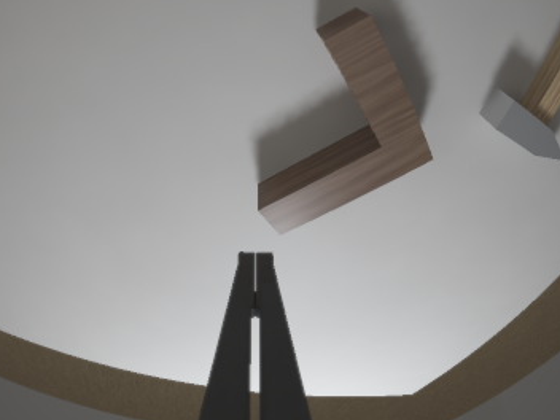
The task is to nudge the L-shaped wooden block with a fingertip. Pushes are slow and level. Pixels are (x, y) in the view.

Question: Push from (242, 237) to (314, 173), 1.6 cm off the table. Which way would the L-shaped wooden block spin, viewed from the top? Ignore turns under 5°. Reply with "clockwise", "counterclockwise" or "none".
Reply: none
